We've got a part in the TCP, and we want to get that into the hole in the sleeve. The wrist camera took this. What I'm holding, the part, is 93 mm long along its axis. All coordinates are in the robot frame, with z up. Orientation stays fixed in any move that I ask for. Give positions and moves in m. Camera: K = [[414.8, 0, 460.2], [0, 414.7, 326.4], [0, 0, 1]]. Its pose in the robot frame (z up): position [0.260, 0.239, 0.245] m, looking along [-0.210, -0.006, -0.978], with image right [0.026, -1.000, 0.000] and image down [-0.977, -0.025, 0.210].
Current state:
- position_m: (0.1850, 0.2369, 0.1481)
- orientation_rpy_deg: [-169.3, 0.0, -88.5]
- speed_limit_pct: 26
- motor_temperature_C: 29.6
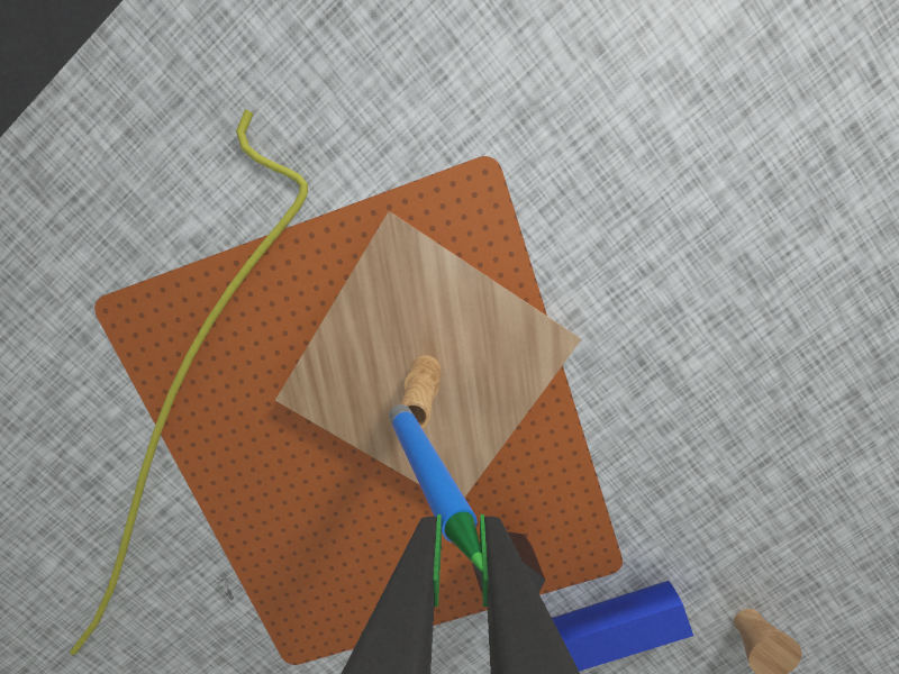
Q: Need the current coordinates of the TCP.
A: (0.1850, 0.2369, 0.1481)

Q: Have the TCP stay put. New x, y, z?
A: (0.1850, 0.2369, 0.1481)
